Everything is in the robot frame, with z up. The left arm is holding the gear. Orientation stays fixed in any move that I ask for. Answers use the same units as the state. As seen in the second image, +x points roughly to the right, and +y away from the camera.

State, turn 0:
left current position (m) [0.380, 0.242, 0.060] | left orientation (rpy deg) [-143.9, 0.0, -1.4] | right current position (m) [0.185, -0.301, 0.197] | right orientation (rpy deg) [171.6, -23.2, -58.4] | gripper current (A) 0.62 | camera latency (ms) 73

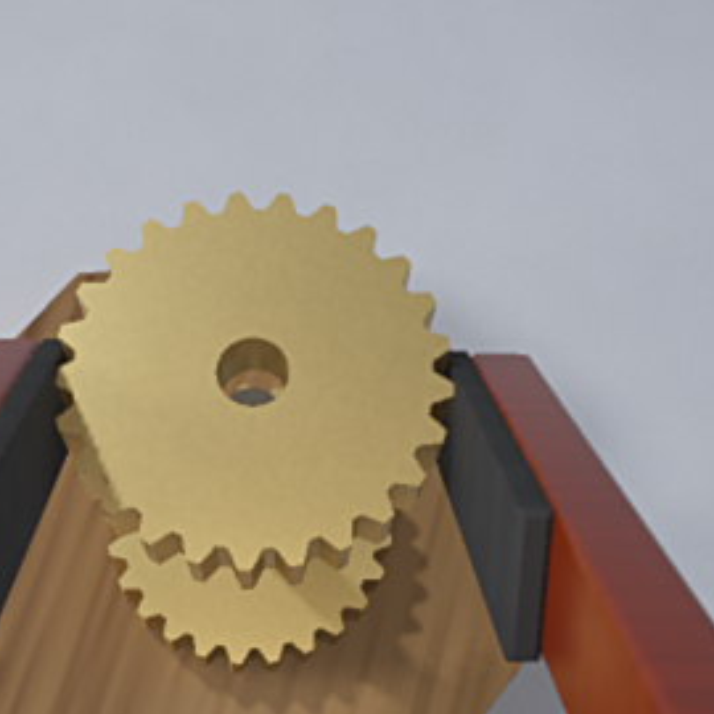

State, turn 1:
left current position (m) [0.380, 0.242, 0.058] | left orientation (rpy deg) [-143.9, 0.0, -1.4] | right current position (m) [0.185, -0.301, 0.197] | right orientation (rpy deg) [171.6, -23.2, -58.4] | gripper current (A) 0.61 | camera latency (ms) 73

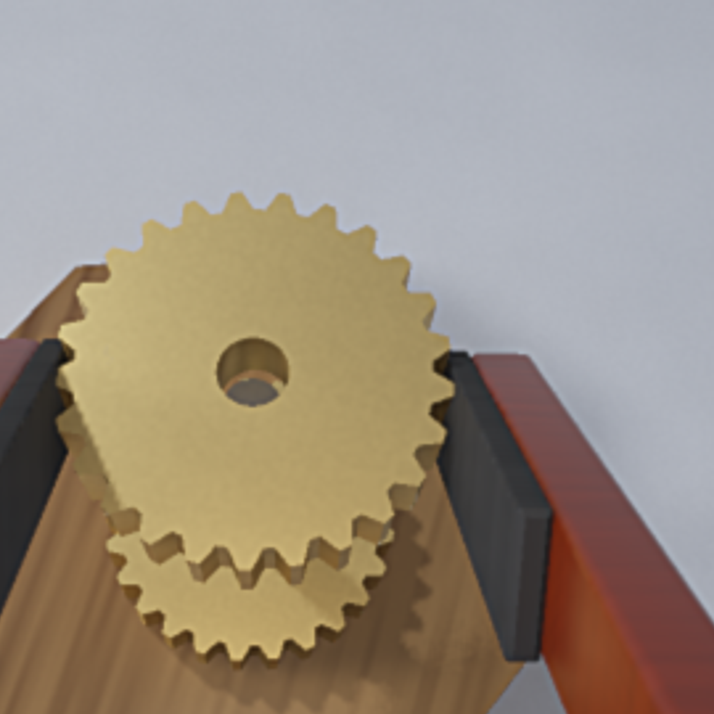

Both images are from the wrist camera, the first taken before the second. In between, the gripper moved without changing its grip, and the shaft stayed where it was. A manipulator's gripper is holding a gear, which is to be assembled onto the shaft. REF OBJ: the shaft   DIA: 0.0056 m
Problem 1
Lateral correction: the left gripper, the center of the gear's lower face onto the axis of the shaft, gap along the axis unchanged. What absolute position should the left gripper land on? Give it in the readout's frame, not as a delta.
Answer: [0.380, 0.242, 0.058]
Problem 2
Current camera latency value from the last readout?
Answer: 73 ms
